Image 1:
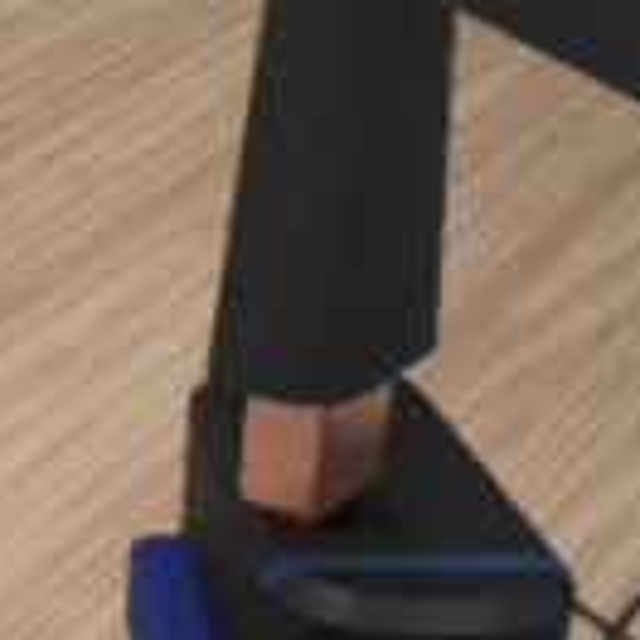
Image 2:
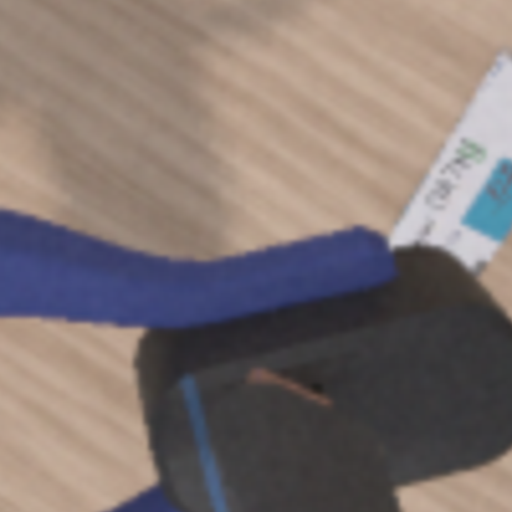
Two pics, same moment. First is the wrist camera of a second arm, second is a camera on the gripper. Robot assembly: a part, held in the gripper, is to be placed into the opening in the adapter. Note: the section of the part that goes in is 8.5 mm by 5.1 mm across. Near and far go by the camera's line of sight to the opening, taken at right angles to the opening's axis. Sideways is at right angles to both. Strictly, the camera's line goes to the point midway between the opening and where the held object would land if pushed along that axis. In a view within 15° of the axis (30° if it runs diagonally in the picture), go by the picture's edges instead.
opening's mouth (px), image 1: [339, 497]
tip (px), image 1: [310, 486]
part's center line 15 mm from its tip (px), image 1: [335, 248]
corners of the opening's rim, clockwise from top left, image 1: [279, 465], [364, 466], [405, 532], [311, 531]
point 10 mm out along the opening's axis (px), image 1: [356, 343]
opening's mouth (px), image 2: [281, 418]
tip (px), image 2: [280, 404]
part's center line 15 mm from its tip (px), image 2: [307, 478]
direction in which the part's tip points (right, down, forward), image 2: [0.02, -0.43, 0.90]
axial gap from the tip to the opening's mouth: 1 mm
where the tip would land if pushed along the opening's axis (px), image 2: [278, 401]
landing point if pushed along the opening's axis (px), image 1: [309, 496]
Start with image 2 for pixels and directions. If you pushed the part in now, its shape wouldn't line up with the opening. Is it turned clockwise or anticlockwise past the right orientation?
It's turned clockwise past it.
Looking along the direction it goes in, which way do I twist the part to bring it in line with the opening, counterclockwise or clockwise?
Twist it 41.6° counterclockwise.
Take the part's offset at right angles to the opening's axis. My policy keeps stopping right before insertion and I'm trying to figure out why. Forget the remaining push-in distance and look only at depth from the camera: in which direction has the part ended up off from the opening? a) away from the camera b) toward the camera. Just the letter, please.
b
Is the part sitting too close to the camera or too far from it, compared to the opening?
Too close
